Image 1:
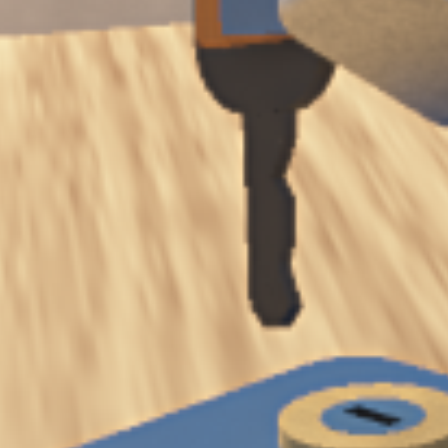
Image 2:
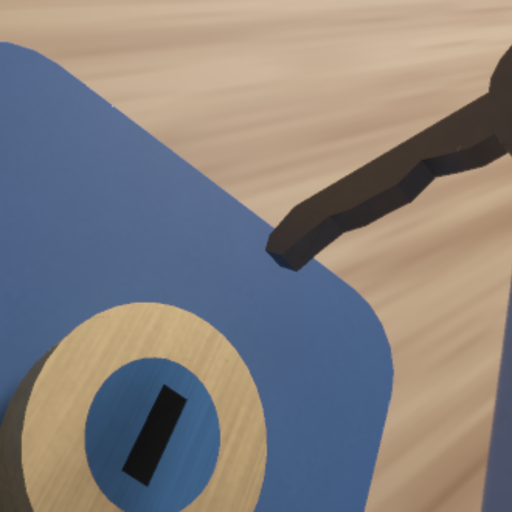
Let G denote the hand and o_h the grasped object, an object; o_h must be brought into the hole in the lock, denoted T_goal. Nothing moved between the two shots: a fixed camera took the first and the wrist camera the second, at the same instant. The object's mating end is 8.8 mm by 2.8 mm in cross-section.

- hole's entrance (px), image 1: [373, 416]
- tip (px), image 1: [277, 328]
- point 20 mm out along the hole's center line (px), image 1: [367, 279]
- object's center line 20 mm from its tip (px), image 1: [272, 188]
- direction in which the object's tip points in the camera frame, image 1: [0.04, 1.00, 0.00]
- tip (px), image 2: [274, 250]
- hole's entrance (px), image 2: [155, 433]
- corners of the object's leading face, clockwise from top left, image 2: [269, 234], [284, 251], [280, 266], [264, 250]
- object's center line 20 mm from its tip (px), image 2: [417, 168]
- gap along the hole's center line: 9 mm
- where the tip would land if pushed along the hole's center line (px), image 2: [232, 282]
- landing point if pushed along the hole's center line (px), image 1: [280, 384]
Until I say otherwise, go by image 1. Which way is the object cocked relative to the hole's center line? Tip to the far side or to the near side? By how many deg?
near side, 18 degrees
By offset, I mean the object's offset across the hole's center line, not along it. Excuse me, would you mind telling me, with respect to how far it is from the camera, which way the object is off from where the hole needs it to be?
Too far from the camera
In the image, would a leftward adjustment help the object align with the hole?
No
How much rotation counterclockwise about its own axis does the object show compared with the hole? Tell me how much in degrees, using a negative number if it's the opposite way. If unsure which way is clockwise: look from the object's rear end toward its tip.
0
